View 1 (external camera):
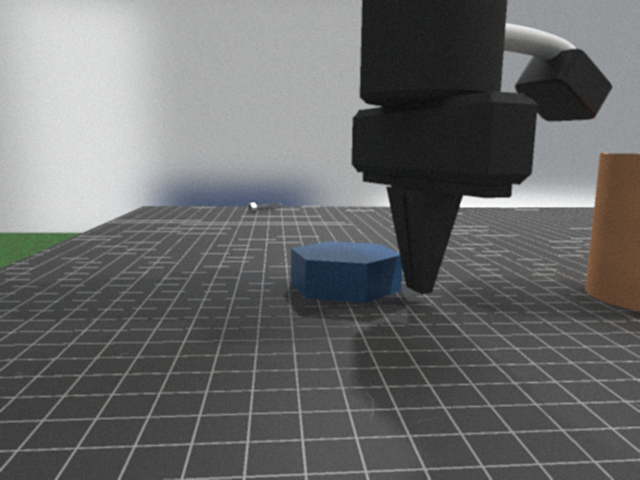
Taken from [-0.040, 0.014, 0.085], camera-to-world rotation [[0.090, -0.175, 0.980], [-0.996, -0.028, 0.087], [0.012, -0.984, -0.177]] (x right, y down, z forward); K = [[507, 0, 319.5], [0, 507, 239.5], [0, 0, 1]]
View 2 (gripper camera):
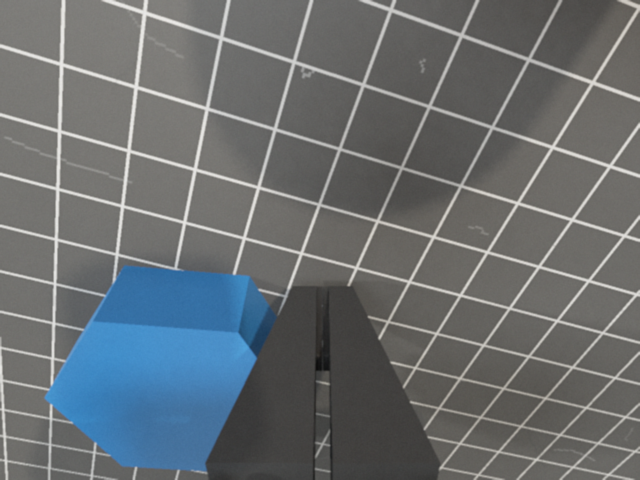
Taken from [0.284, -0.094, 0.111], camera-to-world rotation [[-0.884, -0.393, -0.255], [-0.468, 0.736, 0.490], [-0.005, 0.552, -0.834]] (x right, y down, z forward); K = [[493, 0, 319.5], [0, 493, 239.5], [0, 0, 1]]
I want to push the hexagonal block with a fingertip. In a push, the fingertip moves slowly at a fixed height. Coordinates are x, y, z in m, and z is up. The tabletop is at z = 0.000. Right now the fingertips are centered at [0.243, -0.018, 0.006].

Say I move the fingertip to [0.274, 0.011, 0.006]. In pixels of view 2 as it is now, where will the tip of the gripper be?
[180, 320]

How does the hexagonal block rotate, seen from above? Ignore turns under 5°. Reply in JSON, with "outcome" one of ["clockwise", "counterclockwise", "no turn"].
{"outcome": "counterclockwise"}

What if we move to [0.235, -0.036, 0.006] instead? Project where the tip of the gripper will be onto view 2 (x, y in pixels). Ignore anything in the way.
[383, 255]

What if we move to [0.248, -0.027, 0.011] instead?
[320, 273]
